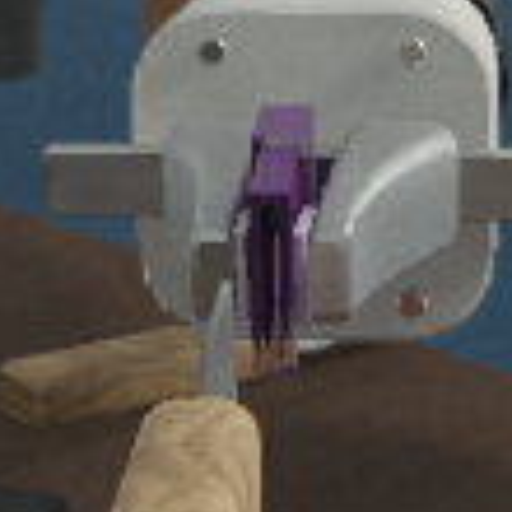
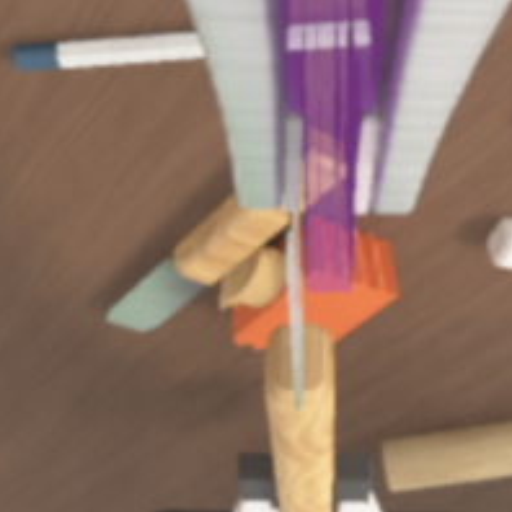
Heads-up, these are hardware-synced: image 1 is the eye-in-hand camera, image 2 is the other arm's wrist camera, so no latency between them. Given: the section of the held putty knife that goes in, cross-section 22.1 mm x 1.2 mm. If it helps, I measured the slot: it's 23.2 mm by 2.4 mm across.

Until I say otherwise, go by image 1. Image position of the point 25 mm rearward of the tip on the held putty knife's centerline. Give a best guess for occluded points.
(219, 397)
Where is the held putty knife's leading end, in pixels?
(232, 343)
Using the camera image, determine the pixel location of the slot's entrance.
(271, 285)
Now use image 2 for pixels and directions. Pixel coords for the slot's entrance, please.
(327, 213)
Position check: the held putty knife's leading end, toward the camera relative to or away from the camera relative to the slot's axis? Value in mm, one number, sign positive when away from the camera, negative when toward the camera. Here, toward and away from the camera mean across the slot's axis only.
+7.7
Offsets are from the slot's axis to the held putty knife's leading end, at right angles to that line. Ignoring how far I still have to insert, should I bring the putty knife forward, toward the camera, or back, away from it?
I should bring it forward.
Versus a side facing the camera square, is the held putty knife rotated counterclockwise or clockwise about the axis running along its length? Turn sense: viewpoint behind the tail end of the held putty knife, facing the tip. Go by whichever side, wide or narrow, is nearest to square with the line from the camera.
counterclockwise
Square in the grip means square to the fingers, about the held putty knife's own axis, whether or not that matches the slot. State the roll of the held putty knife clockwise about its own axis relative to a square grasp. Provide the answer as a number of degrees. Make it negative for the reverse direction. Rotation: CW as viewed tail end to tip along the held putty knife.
0
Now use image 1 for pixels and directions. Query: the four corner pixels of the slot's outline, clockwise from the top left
(260, 204), (277, 204), (281, 364), (265, 364)
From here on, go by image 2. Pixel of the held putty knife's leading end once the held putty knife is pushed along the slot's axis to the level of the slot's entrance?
(290, 174)
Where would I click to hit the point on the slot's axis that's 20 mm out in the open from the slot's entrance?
(326, 292)
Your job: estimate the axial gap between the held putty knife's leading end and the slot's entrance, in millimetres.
3.0 mm
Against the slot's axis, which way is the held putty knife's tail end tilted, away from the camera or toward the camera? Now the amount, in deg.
0°
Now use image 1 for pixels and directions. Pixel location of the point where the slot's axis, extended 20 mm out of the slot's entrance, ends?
(263, 324)
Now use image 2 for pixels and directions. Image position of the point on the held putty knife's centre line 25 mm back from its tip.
(295, 281)
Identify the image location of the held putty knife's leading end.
(290, 188)
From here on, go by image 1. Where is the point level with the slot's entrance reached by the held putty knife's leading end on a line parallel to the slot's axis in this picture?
(234, 337)
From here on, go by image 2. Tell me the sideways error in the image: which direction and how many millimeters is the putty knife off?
Left, 5.3 mm
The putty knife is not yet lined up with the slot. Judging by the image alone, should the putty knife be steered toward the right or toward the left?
Toward the right
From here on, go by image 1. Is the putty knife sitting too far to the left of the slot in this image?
Yes
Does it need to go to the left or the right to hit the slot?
right
